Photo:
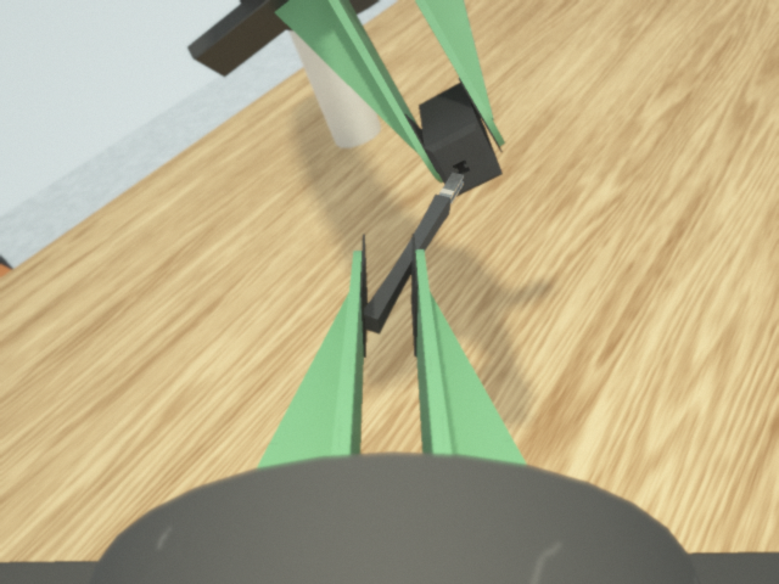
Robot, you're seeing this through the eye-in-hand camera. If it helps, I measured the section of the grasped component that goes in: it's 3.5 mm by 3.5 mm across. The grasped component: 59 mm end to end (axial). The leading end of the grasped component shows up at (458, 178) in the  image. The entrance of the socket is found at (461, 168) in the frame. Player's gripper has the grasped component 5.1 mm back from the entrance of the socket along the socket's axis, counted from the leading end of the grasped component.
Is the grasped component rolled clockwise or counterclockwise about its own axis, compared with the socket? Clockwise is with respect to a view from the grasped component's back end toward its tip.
Clockwise
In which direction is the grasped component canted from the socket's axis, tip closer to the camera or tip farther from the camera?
Closer
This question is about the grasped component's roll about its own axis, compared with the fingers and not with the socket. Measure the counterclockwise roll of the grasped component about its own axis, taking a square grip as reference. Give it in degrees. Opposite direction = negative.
+3
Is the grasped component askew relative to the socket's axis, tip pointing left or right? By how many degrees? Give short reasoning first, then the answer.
Tip at (458, 178)
50 mm back along its center line: (386, 297)
If it were straight, that would be at (480, 274)
The difference has a component of 100.1 px left
At about 4.24 px/mm, that's 100.1 / 4.24 = 23.6 mm
Its back end leans asin(23.6 / 50) = 28° that way, so its tip points right
Final answer: 28° right
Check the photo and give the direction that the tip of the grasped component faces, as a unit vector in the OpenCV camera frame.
[0.42, -0.70, 0.58]
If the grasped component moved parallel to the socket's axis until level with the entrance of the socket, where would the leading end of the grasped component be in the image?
(456, 170)
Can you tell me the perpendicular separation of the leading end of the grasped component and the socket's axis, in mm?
1.7
